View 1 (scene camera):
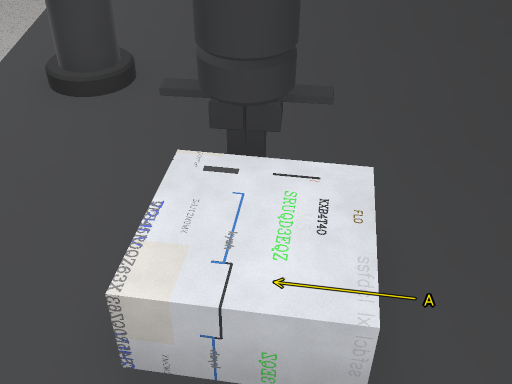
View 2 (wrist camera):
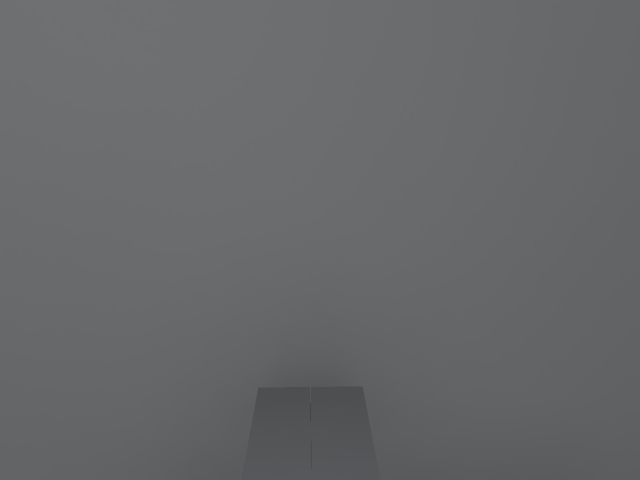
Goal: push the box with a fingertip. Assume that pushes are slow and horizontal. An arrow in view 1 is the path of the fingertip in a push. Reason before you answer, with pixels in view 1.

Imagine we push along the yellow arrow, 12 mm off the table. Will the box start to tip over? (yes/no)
Center of mass: [258, 258]
Path: [415, 298] to [274, 282]
The push is 12 mm up, and the edge of the base is 63 mm past the center of mass.
Tipping takes table friction over about 5.2, and most tables have less.
Answer: no
